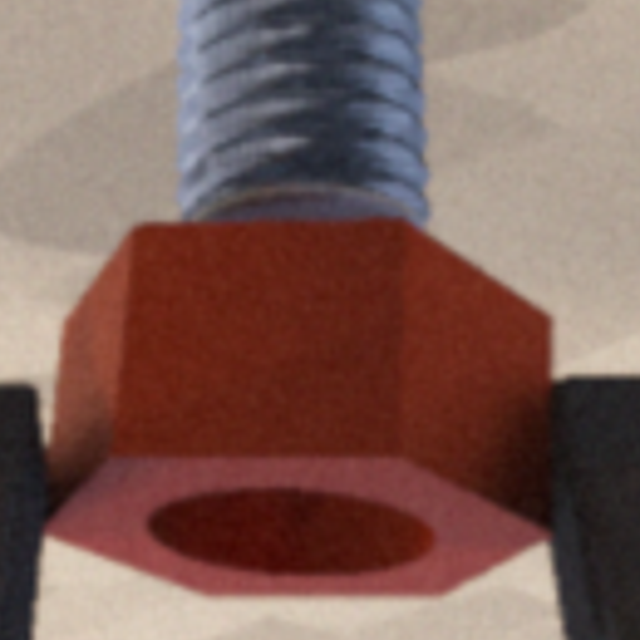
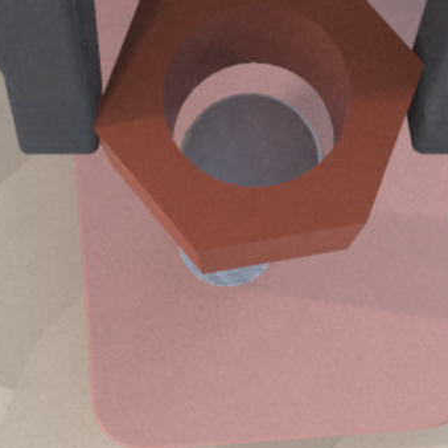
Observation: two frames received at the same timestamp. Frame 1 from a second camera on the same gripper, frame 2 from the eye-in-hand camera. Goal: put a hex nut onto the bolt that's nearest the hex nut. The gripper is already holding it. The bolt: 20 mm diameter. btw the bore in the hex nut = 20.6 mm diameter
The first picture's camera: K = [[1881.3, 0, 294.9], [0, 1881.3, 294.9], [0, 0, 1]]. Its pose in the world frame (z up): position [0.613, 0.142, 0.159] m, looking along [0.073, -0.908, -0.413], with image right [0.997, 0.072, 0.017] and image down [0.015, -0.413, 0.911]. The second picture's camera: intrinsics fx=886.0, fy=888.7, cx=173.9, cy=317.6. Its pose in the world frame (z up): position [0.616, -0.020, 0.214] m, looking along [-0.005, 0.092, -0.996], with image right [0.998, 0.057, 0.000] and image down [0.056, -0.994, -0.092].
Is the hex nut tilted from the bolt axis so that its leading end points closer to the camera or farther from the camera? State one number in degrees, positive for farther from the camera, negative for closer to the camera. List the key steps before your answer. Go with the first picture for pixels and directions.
Leading end at (302, 316)
10 mm back along its center line: (295, 442)
If it were straight, that would be at (305, 442)
The difference has a component of 0.3 px closer to the camera
At about 4.72 px/mm, that's 0.3 / 4.72 = 0.1 mm
Its back end leans asin(0.1 / 10) = 1° that way, so its leading end points farther from the camera
Final answer: 1
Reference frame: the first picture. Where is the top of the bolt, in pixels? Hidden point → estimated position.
(304, 255)
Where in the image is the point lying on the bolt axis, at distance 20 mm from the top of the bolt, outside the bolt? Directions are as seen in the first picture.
(309, 506)
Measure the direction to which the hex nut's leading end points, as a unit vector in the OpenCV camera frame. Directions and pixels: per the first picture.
[0.05, -0.91, 0.42]
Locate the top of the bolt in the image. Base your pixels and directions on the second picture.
(251, 160)
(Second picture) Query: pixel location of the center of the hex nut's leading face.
(252, 140)
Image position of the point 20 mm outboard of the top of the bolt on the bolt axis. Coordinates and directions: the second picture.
(266, 112)
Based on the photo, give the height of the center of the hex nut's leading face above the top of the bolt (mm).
5.6 mm
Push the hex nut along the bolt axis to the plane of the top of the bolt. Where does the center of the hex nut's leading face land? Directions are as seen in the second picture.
(249, 152)
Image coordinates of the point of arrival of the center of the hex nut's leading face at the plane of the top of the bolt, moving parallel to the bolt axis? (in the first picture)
(301, 249)
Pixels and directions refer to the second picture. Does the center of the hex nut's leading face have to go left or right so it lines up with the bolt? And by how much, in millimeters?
right, 0.6 mm
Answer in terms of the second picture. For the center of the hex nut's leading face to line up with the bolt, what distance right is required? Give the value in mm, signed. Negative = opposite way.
0.6
